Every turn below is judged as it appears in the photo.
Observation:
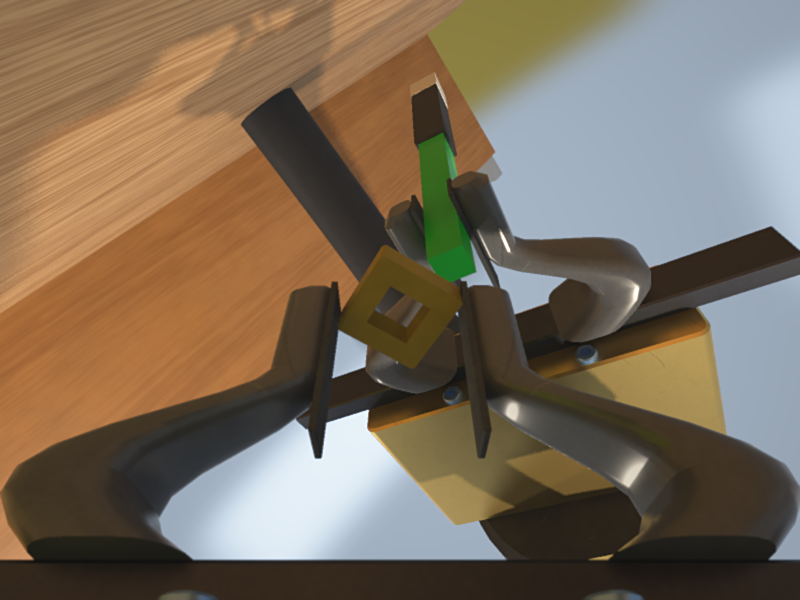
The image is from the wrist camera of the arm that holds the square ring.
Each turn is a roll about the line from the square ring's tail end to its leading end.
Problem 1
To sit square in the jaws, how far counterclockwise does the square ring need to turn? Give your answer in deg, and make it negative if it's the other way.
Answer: 32
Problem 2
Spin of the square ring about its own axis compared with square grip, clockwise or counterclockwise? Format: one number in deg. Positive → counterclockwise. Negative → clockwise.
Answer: -32
